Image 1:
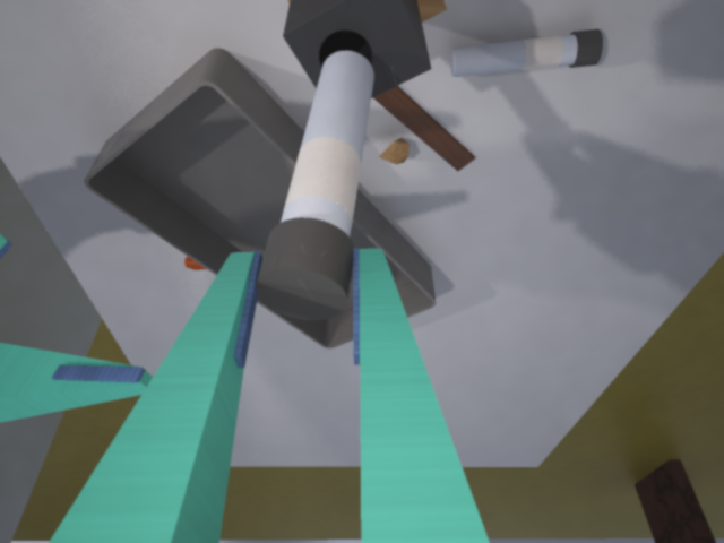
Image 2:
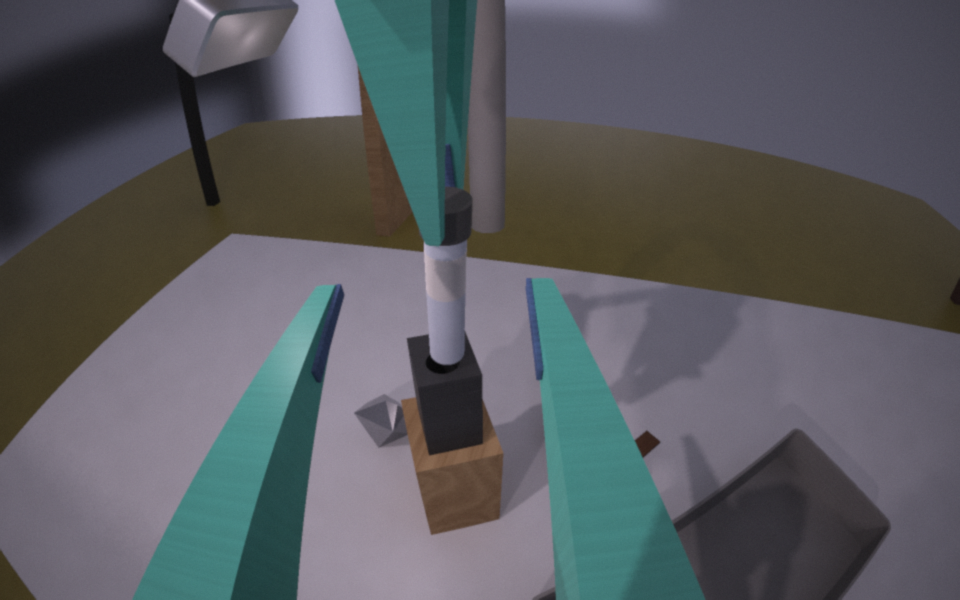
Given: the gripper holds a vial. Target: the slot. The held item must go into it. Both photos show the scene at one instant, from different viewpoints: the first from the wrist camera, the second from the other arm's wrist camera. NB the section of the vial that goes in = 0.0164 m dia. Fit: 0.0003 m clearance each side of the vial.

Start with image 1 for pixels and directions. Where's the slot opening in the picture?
(345, 57)

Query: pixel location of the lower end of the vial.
(348, 73)

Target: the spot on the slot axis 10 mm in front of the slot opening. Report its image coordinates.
(345, 73)

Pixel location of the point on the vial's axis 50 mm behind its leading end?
(324, 185)

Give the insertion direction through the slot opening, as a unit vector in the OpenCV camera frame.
[-0.01, -0.76, 0.65]

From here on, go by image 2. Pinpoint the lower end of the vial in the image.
(447, 352)

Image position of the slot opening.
(442, 361)

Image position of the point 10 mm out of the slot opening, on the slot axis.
(441, 346)

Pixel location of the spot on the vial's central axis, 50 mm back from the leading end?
(445, 272)

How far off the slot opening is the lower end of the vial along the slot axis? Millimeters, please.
5.8 mm

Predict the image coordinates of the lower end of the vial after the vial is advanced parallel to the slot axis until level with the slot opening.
(447, 361)

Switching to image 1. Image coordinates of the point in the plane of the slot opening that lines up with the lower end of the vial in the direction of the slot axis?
(348, 65)

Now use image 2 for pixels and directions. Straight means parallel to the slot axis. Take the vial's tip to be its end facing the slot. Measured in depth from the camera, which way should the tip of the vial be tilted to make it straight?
Toward the camera
